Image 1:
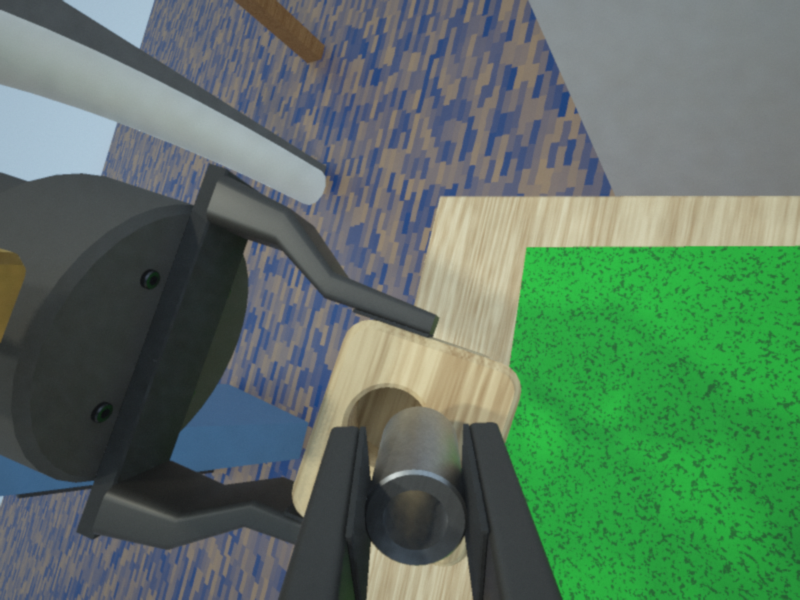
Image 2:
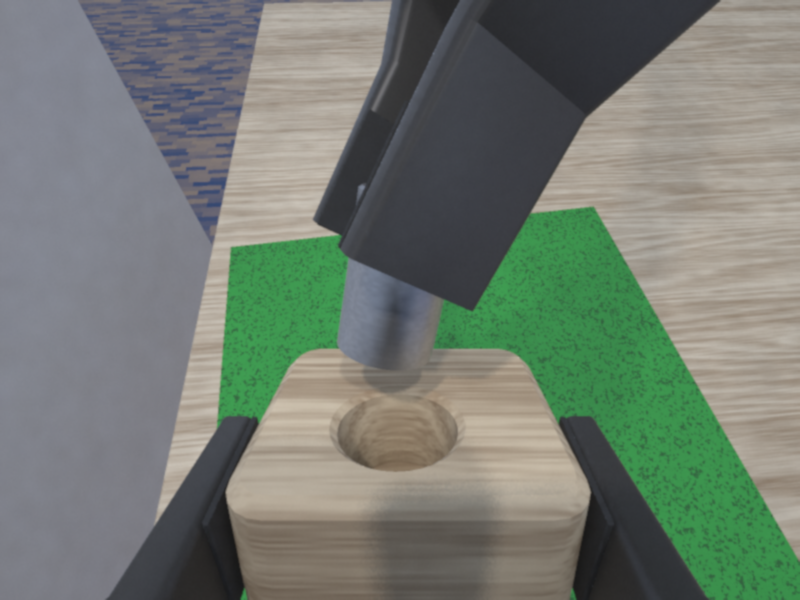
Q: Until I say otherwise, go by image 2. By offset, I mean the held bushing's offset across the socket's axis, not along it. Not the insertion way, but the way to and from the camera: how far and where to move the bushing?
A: 7 mm closer to the camera
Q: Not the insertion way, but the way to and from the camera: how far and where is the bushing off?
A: 7 mm too far from the camera
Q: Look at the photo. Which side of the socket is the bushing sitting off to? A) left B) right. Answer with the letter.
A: A
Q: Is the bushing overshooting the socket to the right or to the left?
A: left
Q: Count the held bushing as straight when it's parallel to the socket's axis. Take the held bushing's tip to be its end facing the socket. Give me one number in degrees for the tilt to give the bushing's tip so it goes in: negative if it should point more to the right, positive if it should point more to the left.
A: -11°
